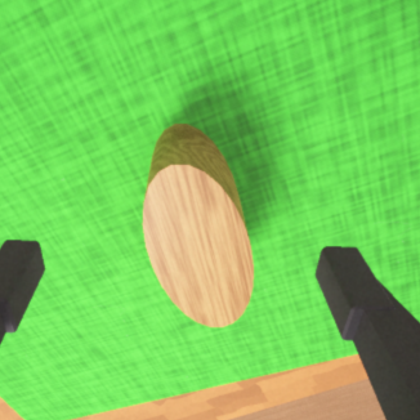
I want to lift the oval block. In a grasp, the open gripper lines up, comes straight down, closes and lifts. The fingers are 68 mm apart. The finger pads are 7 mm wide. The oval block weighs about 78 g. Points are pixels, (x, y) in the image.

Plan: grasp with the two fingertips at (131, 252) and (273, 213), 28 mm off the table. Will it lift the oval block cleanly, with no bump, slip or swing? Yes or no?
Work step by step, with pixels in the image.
Way in: clear.
The fingers overlap it by 17 mm from their tips.
Width at the pads: 42 mm
Once gripped, the pads press on it head-on.
Weight: about 78 g
Center of mass: (199, 227), 0 mm horizontally from the middle of where it's gripped
The pads can hold that.
Answer: Yes
